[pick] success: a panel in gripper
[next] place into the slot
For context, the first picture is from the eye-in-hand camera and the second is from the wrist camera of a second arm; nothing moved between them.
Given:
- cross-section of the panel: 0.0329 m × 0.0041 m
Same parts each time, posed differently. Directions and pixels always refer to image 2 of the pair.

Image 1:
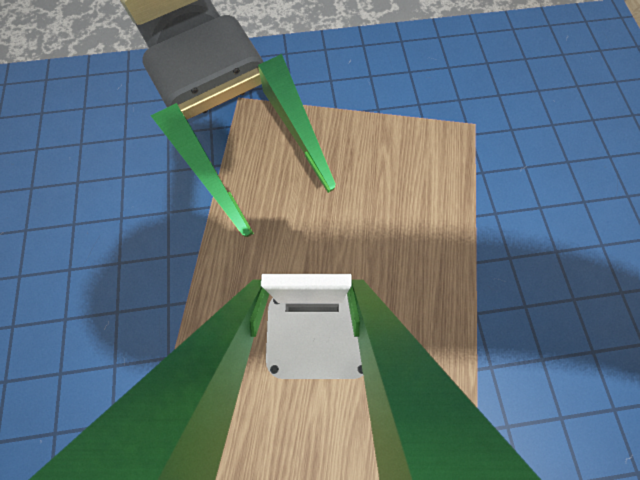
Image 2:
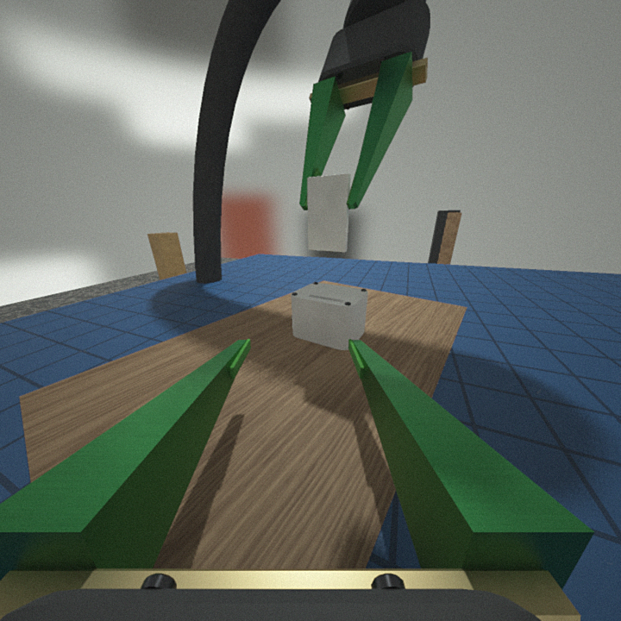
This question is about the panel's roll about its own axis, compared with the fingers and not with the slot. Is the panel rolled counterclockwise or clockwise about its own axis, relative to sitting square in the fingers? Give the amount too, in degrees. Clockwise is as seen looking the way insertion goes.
0°
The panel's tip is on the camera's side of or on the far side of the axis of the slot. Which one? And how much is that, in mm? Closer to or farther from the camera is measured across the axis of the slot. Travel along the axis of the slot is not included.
0 mm
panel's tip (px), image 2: (326, 250)
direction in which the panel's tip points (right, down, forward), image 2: [0.01, 0.92, 0.39]
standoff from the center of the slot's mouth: 41 mm

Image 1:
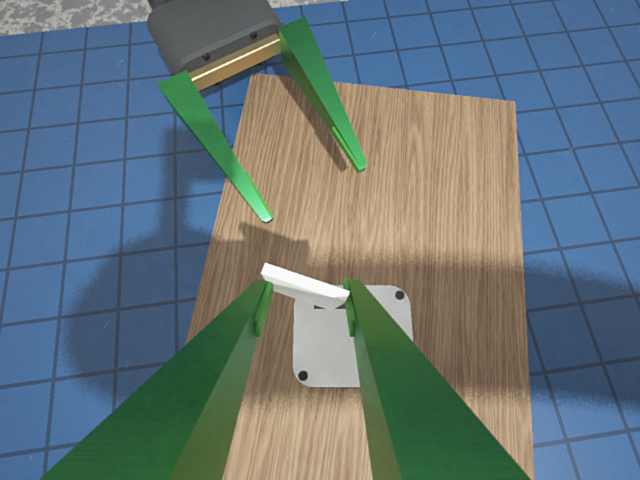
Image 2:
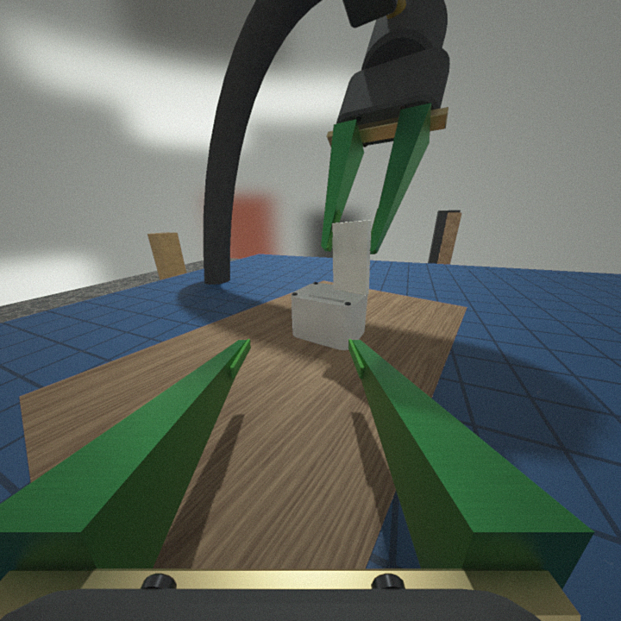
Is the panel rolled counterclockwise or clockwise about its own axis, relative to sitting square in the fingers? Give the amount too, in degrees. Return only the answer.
18° clockwise
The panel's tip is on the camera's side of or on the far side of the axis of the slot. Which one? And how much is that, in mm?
11 mm to the camera's side
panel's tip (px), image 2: (350, 291)
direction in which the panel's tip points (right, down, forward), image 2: [0.05, 0.94, 0.33]
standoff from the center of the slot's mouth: 11 mm

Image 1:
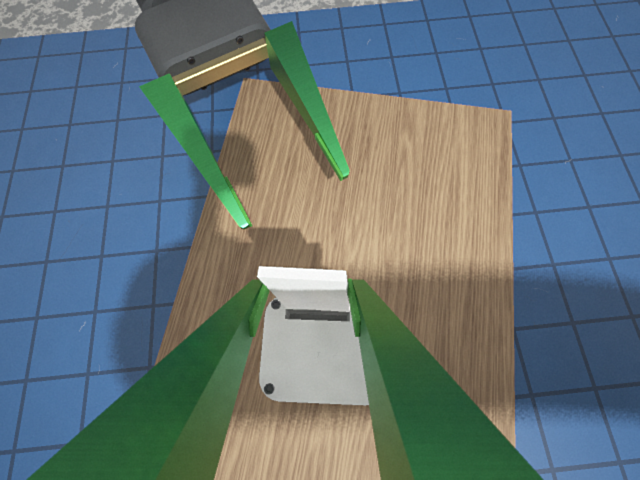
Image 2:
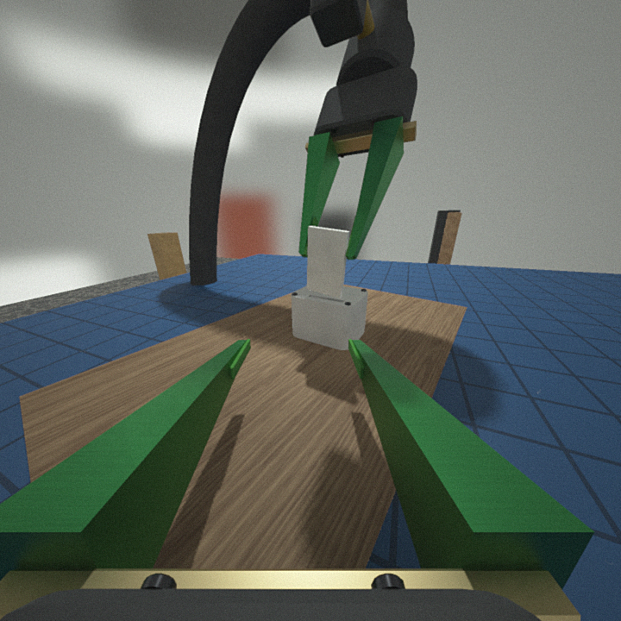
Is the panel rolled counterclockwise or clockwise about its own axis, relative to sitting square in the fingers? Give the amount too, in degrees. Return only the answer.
5° clockwise
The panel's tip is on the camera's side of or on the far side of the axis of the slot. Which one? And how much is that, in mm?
4 mm to the camera's side
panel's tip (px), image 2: (323, 293)
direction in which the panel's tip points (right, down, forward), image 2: [-0.02, 0.86, 0.51]
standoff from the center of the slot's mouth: 6 mm

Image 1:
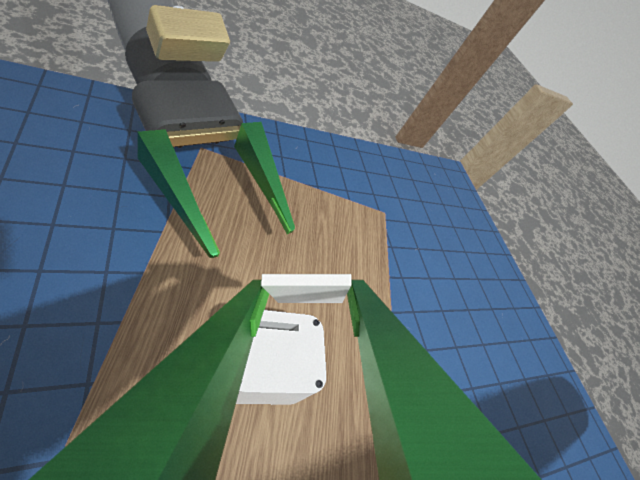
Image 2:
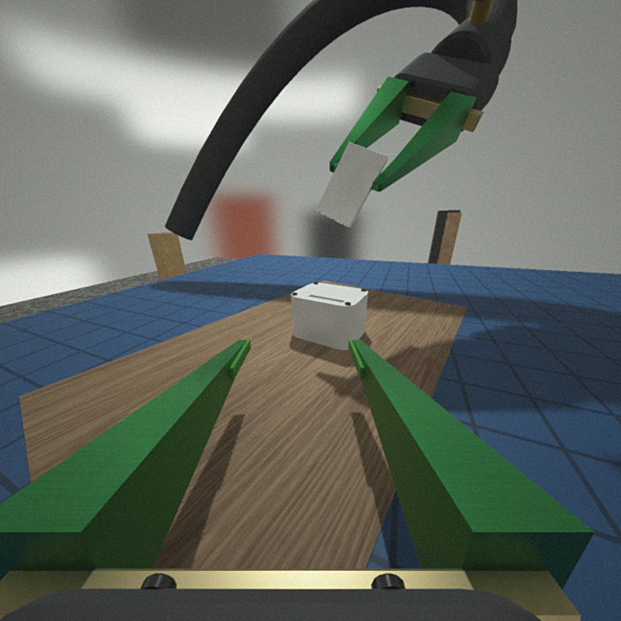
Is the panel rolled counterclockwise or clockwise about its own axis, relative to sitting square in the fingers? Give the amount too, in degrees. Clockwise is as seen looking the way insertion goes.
0°
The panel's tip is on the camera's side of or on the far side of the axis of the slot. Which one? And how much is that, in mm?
8 mm to the far side
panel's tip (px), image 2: (332, 218)
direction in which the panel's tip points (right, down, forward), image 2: [-0.46, 0.83, 0.30]
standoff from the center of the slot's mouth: 65 mm

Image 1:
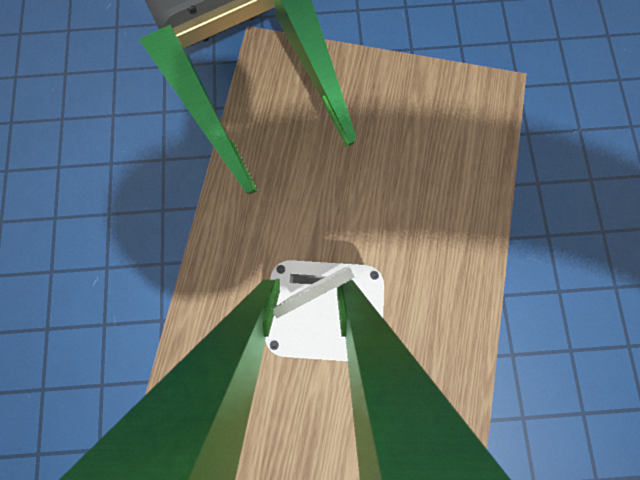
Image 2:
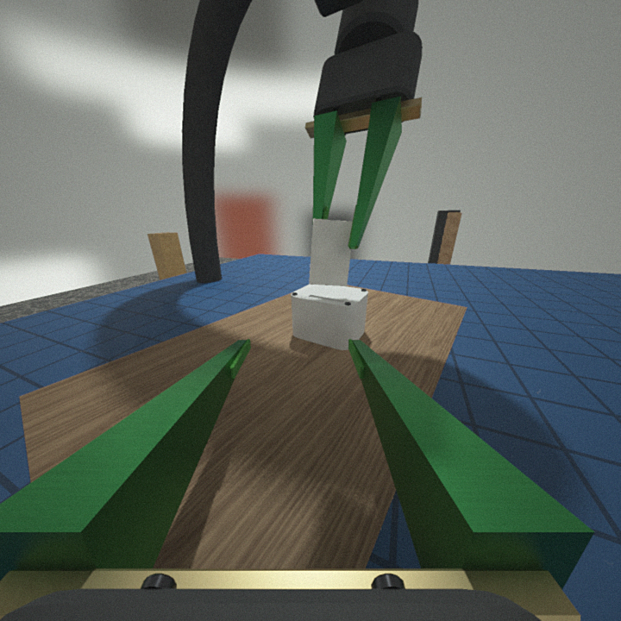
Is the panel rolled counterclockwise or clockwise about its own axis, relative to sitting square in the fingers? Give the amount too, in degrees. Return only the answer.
28° counterclockwise
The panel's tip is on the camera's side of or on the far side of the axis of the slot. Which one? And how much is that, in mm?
3 mm to the far side
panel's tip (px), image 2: (327, 285)
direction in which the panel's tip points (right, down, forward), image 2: [-0.06, 0.95, 0.32]
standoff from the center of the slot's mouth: 12 mm

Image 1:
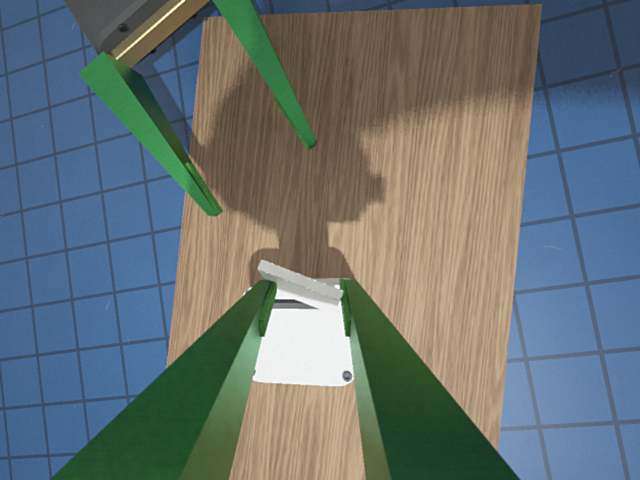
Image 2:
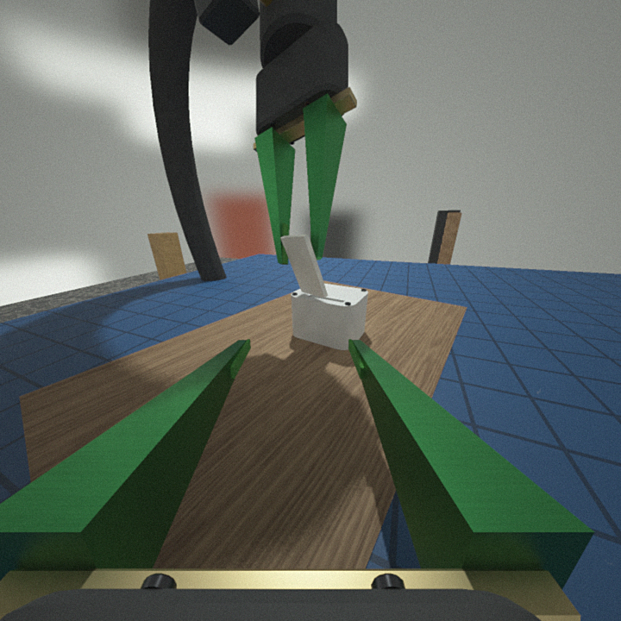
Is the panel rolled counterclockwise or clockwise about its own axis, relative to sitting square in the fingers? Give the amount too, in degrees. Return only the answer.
21° clockwise
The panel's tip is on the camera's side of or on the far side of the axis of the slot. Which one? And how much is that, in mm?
2 mm to the far side
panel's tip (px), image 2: (314, 293)
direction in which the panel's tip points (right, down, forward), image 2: [0.32, 0.81, 0.49]
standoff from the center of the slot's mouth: 4 mm
